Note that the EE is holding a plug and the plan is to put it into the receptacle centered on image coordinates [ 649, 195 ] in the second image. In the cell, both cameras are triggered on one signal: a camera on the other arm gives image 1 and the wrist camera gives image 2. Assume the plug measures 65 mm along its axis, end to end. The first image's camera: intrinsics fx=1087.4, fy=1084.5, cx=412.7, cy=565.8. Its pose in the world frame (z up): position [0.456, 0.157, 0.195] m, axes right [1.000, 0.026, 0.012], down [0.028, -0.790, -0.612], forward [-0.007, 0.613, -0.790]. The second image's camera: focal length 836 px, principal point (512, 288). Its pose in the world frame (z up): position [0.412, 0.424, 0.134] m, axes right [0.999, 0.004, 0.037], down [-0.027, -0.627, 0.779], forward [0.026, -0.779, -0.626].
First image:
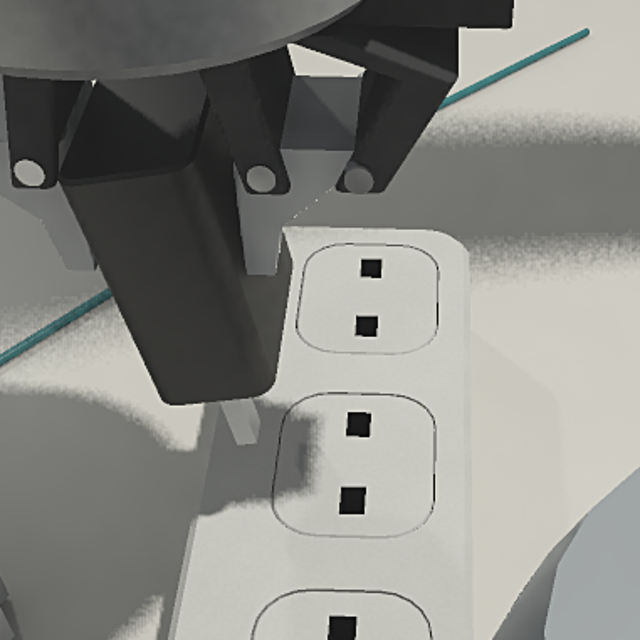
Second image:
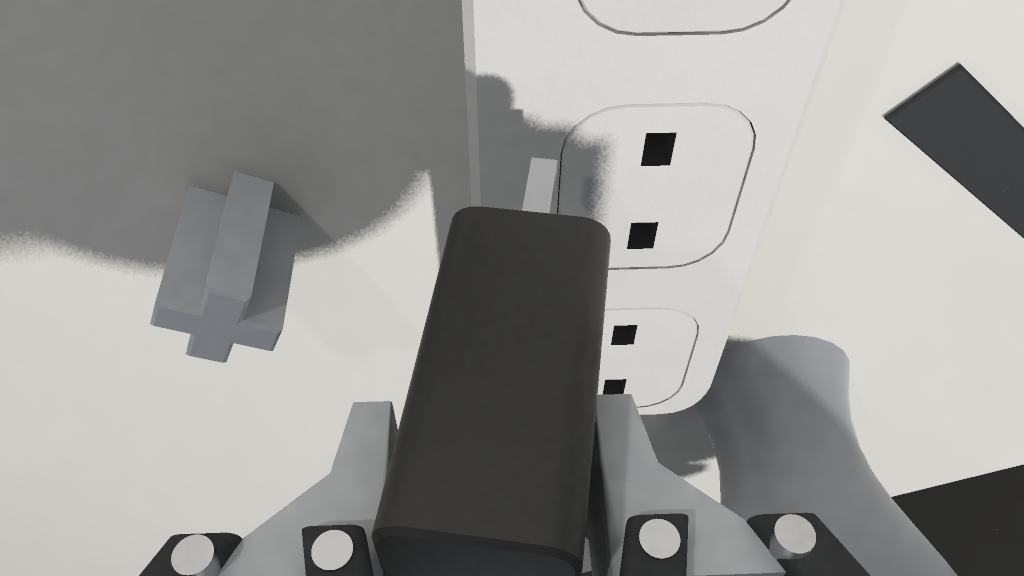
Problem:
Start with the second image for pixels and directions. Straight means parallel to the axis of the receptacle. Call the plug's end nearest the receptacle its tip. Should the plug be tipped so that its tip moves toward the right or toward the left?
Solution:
Its tip should move toward the left.

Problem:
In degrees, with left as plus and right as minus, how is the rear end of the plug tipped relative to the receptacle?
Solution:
+10°

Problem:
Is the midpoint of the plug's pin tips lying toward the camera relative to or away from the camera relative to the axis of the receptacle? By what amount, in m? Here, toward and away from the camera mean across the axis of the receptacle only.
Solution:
Toward, 0.010 m

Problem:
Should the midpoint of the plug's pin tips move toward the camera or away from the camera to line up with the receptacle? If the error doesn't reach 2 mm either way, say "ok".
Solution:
Away

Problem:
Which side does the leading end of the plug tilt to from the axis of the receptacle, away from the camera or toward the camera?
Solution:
Away

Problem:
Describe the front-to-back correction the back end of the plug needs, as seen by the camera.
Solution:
Leaning away from the camera

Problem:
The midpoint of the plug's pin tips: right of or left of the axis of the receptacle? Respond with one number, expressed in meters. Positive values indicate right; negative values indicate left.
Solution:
-0.019

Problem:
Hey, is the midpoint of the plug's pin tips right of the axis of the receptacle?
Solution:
No
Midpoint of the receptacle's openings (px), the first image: (355, 461)
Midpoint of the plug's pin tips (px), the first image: (256, 396)
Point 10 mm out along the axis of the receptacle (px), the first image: (354, 427)
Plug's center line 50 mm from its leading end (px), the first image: (175, 183)
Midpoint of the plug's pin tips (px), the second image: (542, 220)
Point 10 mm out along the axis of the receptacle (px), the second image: (657, 235)
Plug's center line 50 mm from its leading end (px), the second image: (497, 496)
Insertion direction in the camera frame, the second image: [-0.04, -0.78, 0.63]
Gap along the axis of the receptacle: 0.012 m
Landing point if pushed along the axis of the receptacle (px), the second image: (538, 171)
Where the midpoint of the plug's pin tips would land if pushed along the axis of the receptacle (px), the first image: (261, 436)
